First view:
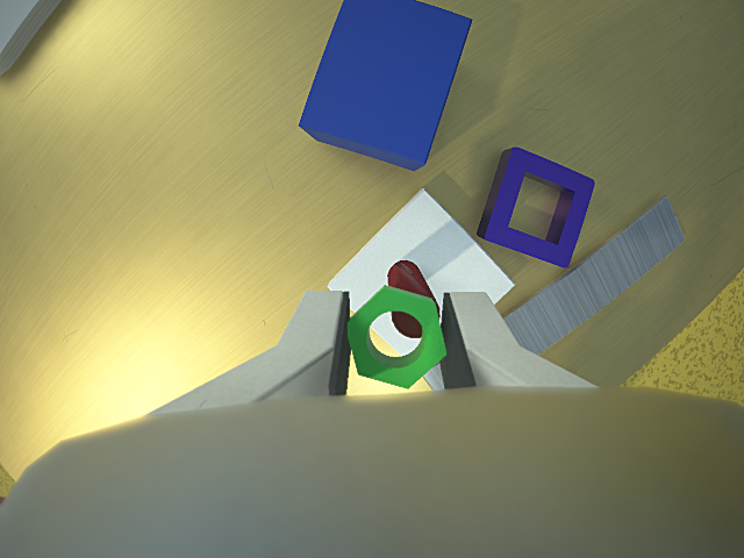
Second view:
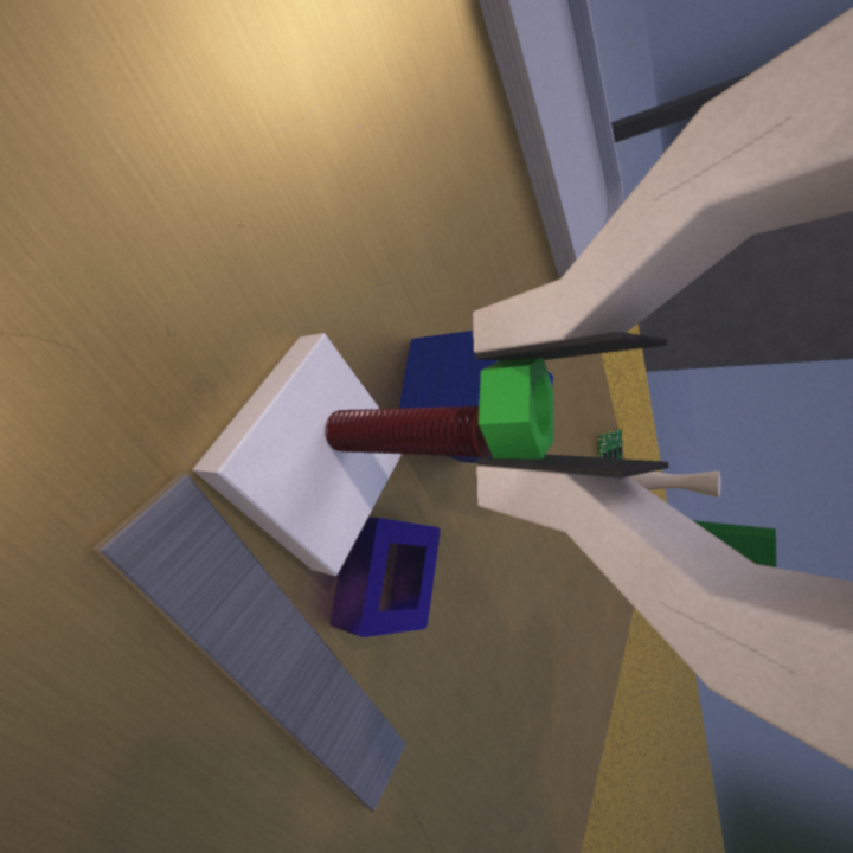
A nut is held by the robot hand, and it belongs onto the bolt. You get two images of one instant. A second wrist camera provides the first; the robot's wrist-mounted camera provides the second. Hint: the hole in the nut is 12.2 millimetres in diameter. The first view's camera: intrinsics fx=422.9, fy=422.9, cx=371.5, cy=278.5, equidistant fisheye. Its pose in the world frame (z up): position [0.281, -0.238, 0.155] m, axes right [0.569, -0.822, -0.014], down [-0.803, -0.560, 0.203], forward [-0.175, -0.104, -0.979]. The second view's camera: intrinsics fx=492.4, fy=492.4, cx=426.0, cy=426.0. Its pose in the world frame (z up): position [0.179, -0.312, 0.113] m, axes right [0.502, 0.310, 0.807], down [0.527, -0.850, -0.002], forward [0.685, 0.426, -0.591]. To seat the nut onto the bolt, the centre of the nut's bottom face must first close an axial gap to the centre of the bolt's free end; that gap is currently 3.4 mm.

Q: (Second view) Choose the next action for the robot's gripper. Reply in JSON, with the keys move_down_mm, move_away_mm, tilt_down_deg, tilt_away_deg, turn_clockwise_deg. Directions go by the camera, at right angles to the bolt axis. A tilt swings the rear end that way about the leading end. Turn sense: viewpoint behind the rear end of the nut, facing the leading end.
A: {"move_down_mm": 4.8, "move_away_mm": 2.7, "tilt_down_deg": 3, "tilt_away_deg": -8, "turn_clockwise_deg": 0}
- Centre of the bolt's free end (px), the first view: [416, 316]
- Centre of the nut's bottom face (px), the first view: [396, 331]
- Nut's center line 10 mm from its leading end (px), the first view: [396, 339]
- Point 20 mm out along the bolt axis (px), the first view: [425, 346]
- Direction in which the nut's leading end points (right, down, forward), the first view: [0.05, -0.06, 1.00]
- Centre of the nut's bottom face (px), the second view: [495, 409]
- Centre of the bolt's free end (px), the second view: [488, 431]
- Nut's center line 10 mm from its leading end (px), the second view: [541, 406]
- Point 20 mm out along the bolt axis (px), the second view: [576, 432]
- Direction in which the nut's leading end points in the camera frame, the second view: [-0.88, 0.05, 0.47]
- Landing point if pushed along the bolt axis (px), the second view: [481, 409]
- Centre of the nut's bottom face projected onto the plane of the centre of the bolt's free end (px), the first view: [395, 326]
